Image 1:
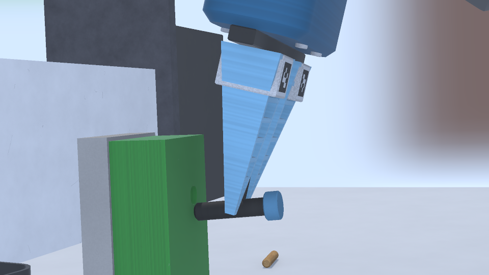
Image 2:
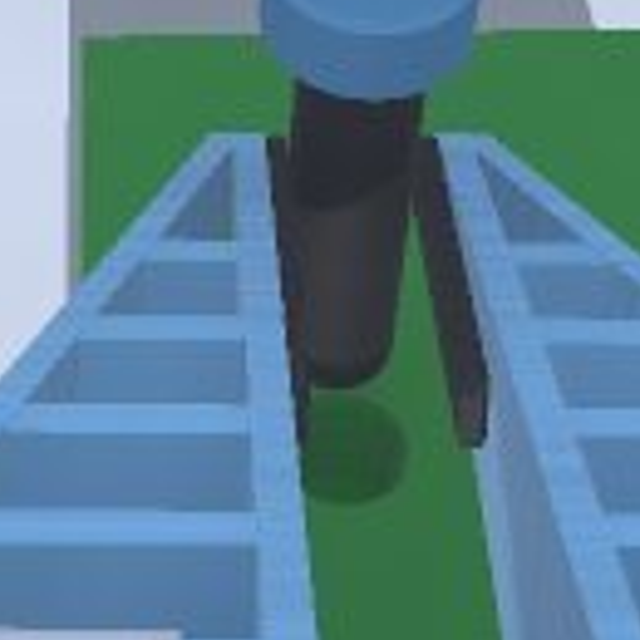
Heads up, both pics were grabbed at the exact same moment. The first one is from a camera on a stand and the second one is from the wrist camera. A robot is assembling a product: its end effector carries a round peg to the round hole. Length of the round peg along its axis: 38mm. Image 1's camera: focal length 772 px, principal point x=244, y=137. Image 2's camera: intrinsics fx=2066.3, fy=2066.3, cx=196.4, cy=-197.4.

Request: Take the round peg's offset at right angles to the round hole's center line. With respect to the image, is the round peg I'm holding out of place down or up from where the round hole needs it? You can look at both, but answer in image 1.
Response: down

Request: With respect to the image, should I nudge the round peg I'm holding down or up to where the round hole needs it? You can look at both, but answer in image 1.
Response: up

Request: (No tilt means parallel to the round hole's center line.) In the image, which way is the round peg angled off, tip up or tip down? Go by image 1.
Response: Tip down

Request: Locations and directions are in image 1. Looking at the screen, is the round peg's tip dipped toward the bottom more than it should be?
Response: Yes

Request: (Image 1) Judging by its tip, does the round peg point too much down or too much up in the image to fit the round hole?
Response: down

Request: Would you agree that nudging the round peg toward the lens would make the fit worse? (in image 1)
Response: No

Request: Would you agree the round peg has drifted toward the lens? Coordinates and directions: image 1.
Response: No
